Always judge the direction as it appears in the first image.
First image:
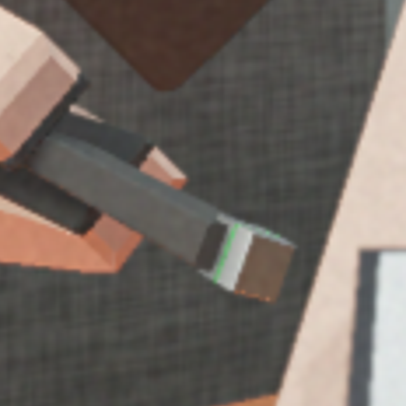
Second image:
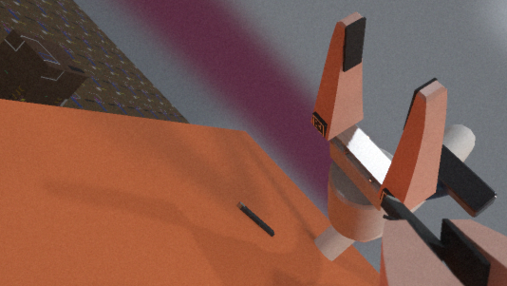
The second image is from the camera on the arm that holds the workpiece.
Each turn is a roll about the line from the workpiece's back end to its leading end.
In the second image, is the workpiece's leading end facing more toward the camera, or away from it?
Away
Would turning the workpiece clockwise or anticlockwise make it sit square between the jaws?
Clockwise
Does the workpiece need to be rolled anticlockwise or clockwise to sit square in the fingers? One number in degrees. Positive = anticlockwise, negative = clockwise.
-22.1
